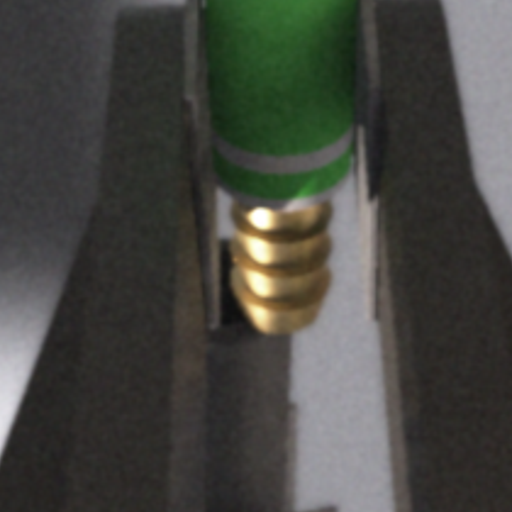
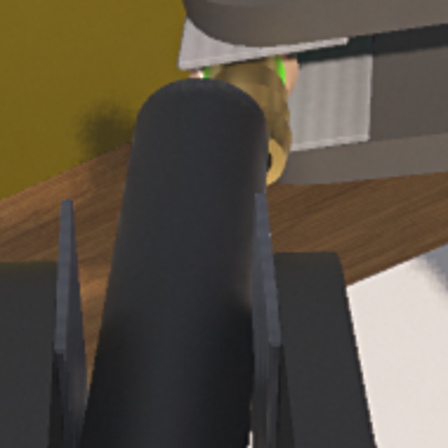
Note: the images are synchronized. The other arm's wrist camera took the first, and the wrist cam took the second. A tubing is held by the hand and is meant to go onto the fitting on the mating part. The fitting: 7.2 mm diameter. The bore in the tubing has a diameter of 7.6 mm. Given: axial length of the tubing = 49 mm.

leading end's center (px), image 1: (222, 286)
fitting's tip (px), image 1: (281, 307)
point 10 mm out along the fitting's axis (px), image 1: (282, 404)
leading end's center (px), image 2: (201, 133)
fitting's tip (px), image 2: (250, 162)
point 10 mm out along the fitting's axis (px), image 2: (256, 240)
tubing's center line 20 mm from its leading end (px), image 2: (182, 298)
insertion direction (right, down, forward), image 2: [0.01, -0.72, 0.69]
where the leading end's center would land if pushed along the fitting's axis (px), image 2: (201, 128)
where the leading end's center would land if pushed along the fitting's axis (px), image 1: (222, 280)
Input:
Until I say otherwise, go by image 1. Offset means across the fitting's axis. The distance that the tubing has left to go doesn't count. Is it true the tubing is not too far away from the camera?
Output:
No
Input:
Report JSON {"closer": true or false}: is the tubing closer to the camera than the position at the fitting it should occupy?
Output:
{"closer": false}
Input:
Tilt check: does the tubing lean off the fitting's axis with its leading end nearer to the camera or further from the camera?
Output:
nearer
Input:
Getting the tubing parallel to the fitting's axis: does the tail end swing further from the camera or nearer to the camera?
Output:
nearer
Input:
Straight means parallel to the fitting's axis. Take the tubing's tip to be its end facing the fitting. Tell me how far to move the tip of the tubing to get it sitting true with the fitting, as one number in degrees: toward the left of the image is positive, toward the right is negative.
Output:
2°
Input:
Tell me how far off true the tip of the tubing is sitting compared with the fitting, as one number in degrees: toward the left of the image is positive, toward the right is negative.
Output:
-2°
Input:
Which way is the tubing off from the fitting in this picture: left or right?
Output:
left
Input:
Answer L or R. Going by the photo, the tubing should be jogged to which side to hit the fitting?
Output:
R
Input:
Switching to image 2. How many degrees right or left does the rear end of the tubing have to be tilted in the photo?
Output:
5° right.
